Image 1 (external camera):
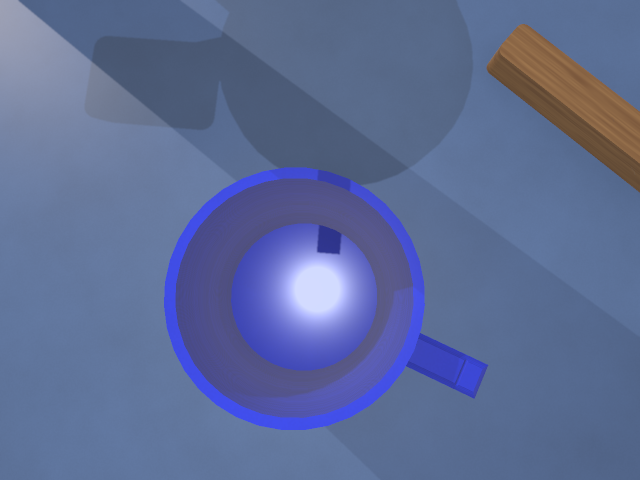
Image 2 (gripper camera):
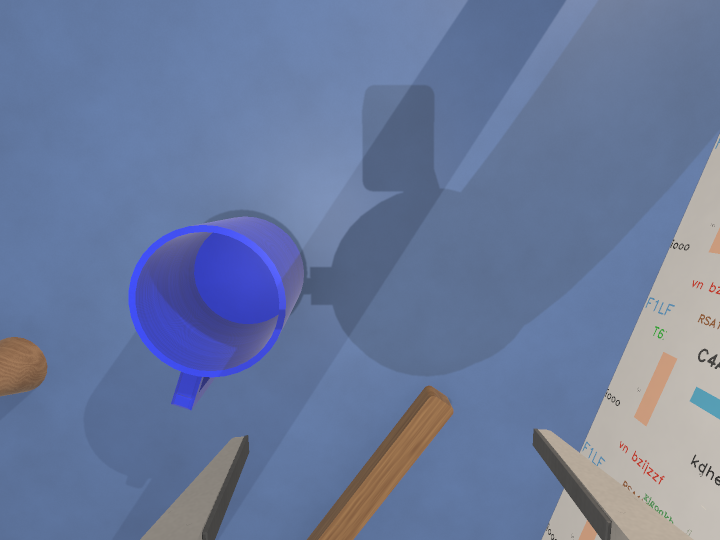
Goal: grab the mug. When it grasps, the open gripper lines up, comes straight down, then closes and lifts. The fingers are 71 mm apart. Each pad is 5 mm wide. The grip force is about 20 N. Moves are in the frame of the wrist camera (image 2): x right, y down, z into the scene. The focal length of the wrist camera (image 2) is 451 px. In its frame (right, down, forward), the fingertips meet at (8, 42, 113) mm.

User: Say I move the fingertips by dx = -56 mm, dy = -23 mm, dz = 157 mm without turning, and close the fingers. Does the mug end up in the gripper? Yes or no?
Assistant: Yes

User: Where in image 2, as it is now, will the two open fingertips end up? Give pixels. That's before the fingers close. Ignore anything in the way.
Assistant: (220, 304) and (339, 302)

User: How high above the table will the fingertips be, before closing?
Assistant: 57 mm

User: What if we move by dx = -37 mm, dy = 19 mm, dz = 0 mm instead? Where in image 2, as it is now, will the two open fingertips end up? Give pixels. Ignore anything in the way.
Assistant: (101, 519) and (386, 512)

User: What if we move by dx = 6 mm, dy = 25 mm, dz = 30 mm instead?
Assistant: (293, 487) and (517, 481)
